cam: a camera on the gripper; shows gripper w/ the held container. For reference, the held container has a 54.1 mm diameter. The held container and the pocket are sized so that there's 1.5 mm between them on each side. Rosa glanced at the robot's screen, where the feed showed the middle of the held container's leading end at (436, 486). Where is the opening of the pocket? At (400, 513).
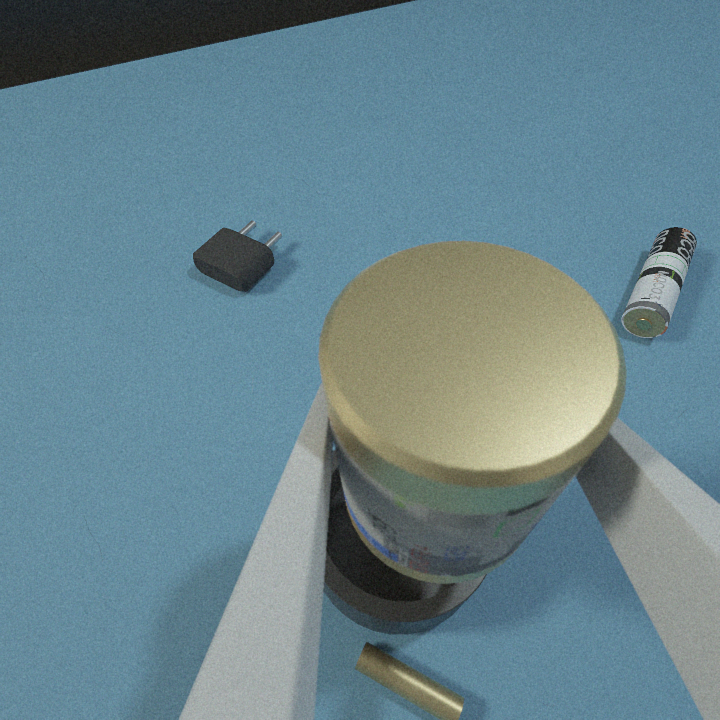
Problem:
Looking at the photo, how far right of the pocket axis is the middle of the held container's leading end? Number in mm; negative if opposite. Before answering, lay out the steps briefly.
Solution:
Leading end at (436, 486), pocket at (400, 513)
Gap along the axis ≈ 33.8 mm
Pushed straight in, it lands at (424, 522)
Its miss has a component of 25.8 px right
Scale that way ≈ 2.9 px/mm
Offset = 25.8 / 2.9 = 8.9 mm
Answer: 8.9

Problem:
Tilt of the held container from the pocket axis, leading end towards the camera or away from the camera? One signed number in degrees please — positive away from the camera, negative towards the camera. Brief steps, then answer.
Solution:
If it were straight, the held container would be seen about 23° from end-on
It's seen about 22° from end-on
Its tail end leans 23 - 22 = 1° towards the camera, so its leading end points away from the camera
Answer: 1

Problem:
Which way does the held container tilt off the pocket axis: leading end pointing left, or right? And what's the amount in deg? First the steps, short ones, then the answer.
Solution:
Leading end at (436, 486)
50 mm back along its center line: (455, 399)
If it were straight, that would be at (466, 399)
The difference has a component of 10.2 px left
At about 4.81 px/mm, that's 10.2 / 4.81 = 2.1 mm
Its tail end leans asin(2.1 / 50) = 2° that way, so its leading end points right
Answer: Right, 2°

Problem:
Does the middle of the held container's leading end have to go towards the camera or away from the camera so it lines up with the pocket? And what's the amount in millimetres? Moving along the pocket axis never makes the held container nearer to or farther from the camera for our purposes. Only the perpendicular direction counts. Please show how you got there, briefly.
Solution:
Leading end at (436, 486), pocket at (400, 513)
Gap along the axis ≈ 33.8 mm
Pushed straight in, it lands at (424, 522)
Its miss has a component of 1.1 px towards the camera
Scale that way ≈ 2.8 px/mm
Offset = 1.1 / 2.8 = 0.4 mm
Answer: Away, 0.4 mm
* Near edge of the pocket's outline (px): (376, 596)
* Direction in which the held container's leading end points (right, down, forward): [0.04, 0.57, 0.82]
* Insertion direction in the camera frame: [0.00, 0.58, 0.82]
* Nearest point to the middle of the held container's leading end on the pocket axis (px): (407, 476)
